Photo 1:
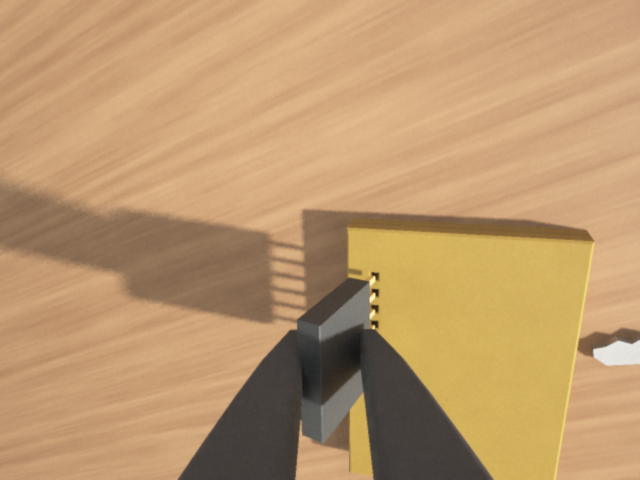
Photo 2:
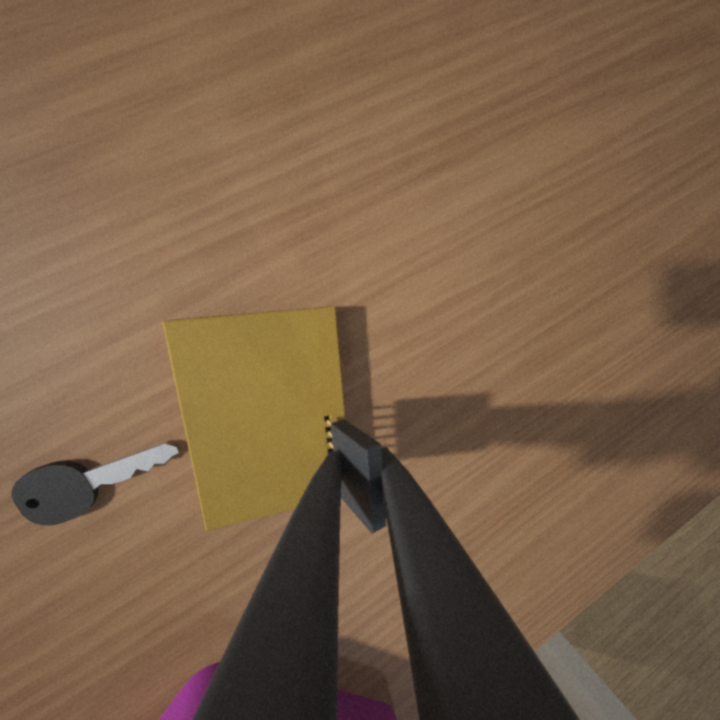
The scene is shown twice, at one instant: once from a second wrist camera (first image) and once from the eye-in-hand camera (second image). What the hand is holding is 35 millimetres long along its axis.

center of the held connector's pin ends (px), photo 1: (372, 319)
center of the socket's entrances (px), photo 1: (373, 316)
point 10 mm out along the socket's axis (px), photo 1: (368, 334)
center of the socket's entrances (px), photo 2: (330, 445)
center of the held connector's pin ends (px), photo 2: (331, 448)
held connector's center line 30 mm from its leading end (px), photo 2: (369, 483)
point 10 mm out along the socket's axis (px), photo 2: (334, 456)
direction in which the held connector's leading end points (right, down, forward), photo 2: [-0.51, -0.15, 0.85]
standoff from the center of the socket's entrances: 2.3 mm
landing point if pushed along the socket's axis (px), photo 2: (330, 446)
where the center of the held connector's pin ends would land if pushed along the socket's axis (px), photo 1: (373, 315)

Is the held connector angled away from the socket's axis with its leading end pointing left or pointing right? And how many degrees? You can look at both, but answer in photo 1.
right, 14.3°
